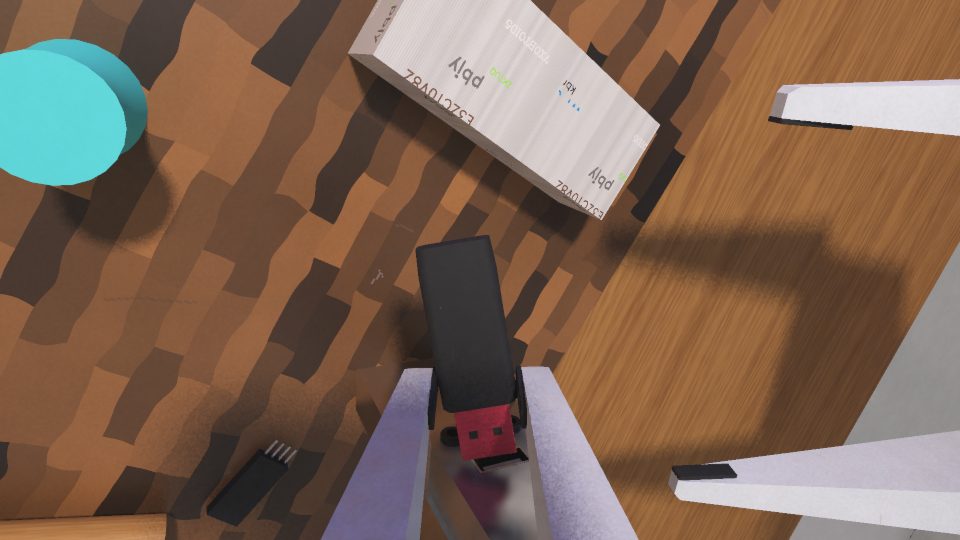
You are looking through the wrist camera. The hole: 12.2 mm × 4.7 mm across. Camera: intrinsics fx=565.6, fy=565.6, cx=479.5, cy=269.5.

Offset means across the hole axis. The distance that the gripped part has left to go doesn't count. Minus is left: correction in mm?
2.8 mm
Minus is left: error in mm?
-2.8 mm
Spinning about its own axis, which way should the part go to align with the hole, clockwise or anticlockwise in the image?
It should go anticlockwise.
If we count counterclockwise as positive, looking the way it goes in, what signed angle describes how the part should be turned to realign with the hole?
25°
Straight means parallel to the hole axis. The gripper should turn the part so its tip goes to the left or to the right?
So the tip goes to the left.
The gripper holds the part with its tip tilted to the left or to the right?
The tip is tilted to the right.
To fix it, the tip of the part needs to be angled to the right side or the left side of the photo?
It needs to be angled to the left side.
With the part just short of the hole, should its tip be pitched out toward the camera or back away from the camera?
Back away from the camera
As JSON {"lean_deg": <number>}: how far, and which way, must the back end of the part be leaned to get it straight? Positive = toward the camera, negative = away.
{"lean_deg": 8}
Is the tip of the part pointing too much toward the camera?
Yes
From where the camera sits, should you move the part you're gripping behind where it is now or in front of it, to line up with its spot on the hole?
Behind
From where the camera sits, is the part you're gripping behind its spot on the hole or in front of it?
In front
